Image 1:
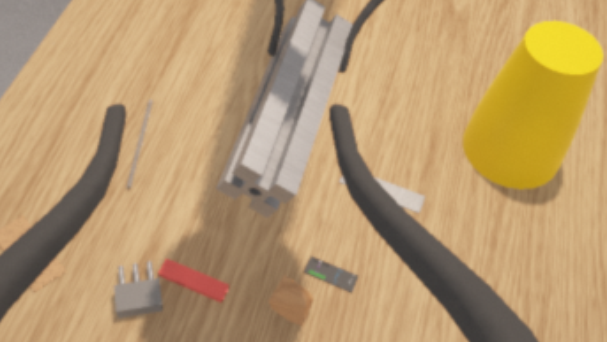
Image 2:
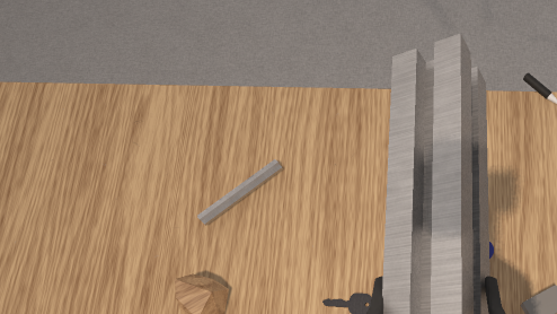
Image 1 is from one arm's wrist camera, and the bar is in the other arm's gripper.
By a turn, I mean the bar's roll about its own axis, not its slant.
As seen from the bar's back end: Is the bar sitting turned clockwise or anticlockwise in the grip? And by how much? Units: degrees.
24.8° anticlockwise
